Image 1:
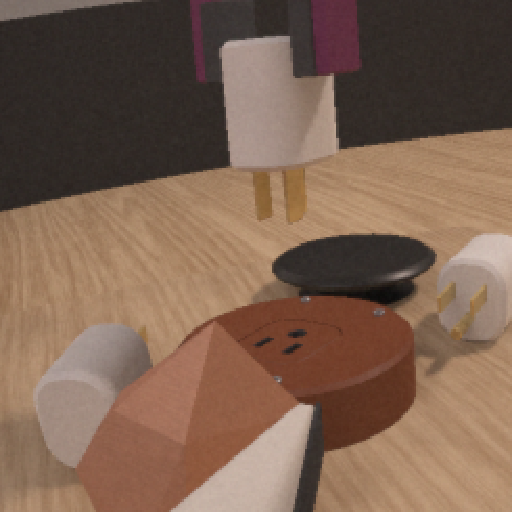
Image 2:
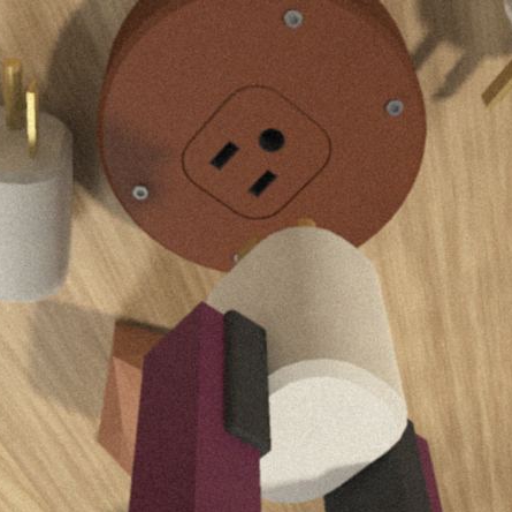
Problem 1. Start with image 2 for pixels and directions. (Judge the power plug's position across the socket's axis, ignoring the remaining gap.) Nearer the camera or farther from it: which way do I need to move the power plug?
Farther from it.
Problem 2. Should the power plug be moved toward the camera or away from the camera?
away from the camera
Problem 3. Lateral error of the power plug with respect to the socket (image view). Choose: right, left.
Right
